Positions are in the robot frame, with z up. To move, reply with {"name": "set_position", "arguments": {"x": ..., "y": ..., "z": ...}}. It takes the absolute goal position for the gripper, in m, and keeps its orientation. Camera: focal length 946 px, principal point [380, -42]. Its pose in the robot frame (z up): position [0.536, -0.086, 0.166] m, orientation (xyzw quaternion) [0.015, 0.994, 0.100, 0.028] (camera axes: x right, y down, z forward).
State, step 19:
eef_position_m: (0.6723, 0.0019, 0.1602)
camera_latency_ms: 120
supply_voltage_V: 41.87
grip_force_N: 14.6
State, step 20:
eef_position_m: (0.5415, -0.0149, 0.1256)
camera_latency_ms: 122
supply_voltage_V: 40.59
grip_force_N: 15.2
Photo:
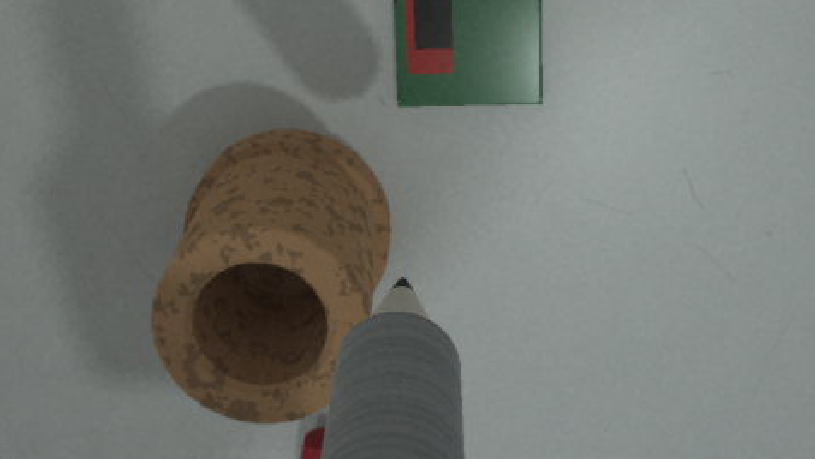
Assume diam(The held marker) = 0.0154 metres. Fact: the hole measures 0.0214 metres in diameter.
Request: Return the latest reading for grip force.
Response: 15.2 N
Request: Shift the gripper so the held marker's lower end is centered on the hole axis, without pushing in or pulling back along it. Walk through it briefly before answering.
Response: Now at (0.5415, -0.0149, 0.1256)
Move by (0.0231, 0.0122, 0.0000)
x: 0.5415 + 0.0231 = 0.5646
y: -0.0149 + 0.0122 = -0.0027
z: 0.1256 + 0.0000 = 0.1256
So: {"name": "set_position", "arguments": {"x": 0.5646, "y": -0.0027, "z": 0.1256}}
